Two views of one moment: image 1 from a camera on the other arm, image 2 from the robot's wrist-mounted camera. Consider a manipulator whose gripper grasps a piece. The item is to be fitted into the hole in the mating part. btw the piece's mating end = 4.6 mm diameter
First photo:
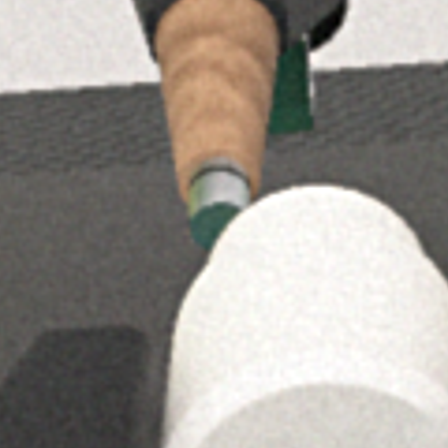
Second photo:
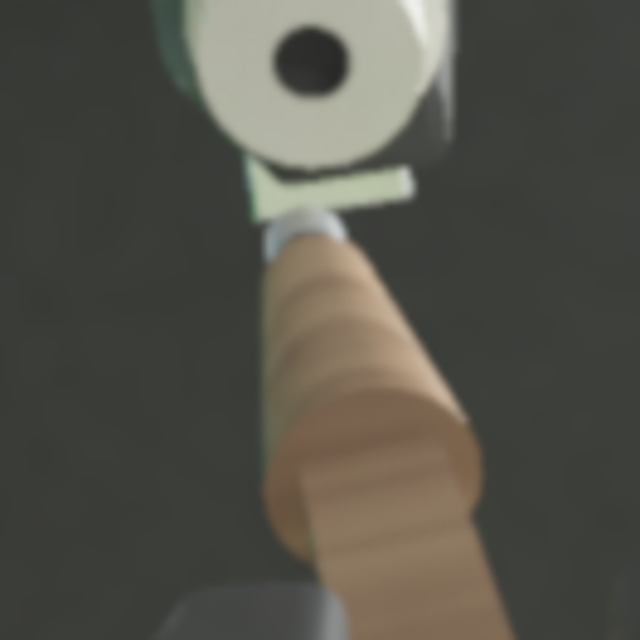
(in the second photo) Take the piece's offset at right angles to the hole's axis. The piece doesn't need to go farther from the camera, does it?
No, it doesn't.

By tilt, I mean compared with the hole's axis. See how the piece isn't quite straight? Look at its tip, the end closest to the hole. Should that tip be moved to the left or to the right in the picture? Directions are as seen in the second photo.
Right

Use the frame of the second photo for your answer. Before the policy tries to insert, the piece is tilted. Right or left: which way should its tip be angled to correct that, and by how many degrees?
Right, 10 degrees
